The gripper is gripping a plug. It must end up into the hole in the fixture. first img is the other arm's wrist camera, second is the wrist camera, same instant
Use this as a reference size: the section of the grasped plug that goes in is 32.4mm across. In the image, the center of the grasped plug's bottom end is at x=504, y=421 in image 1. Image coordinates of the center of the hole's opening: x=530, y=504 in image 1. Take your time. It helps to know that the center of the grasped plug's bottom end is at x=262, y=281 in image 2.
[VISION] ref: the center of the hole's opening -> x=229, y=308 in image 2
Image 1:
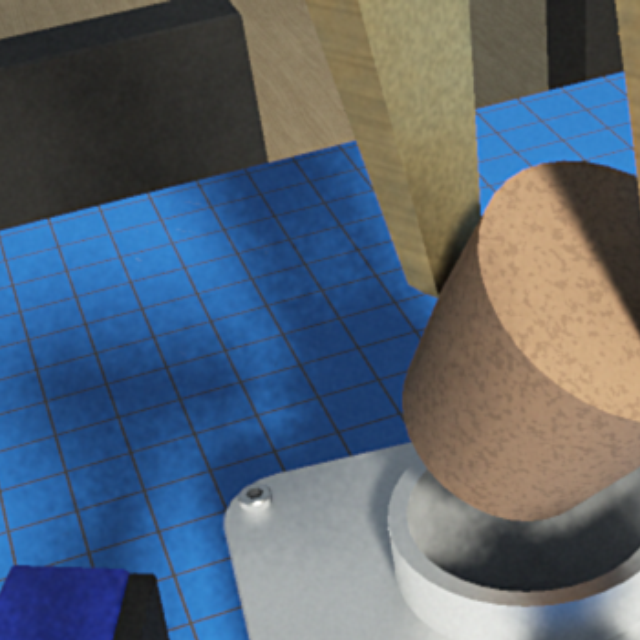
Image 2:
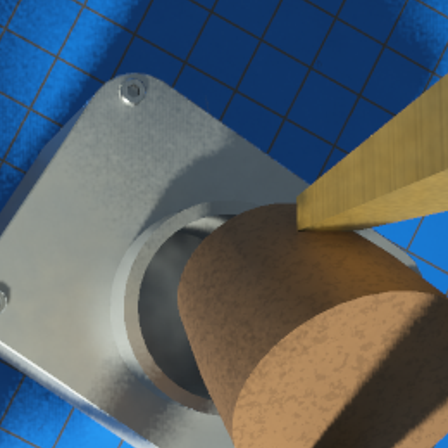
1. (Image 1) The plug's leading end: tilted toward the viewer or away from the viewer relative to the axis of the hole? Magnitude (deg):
Away, 22°

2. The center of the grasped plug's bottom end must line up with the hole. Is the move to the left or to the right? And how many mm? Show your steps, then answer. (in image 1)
Leading end at x=504, y=421, hole at x=530, y=504
Gap along the axis ≈ 11.5 mm
Pushed straight in, it lands at x=509, y=490
Its miss has a component of 20.7 px to the left
Scale that way ≈ 7.51 px/mm
Offset = 20.7 / 7.51 = 2.8 mm
So: Right, 2.8 mm

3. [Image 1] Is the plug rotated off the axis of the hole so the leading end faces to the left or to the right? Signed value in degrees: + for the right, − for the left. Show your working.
Leading end at x=504, y=421
30 mm back along its center line: x=620, y=287
If it were straight, that would be at x=491, y=210
The difference has a component of 123.0 px to the right
At about 9.0 px/mm, that's 123.0 / 9.0 = 13.7 mm
Its back end leans asin(13.7 / 30) = 27° that way, so its leading end points to the left
So: -27

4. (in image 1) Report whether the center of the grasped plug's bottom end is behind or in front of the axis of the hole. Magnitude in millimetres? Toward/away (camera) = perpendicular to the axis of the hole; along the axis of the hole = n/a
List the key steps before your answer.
Image 1: leading end at x=504, y=421, hole at x=530, y=504
Image 2: leading end at x=262, y=281, hole at x=229, y=308
Let g be the gap along the axis, d the offset away from image 1's camera, and s the offset to the right in image 1
s ≈ -2.8 mm
In image 1 it looks 10.8 mm out along the axis: 0.76 g + 0.65 d + 0.01 s = 10.8
In image 2 it looks -4.2 mm across the axis (down is positive): -0.63 d + 0.78 s = -4.2
Solving: g = 11.5 mm, d = 3.2 mm
So: Behind, 3.2 mm
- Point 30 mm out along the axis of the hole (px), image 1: x=520, y=311
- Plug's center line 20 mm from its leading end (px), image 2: x=321, y=354
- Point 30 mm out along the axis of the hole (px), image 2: x=316, y=305
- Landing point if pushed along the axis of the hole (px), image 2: x=232, y=284

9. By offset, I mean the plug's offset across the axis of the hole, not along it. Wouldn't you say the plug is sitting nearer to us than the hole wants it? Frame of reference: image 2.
No

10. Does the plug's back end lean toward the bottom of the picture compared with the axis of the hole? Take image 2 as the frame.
Yes

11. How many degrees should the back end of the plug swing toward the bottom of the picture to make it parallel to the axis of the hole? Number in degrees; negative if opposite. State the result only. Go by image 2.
-34
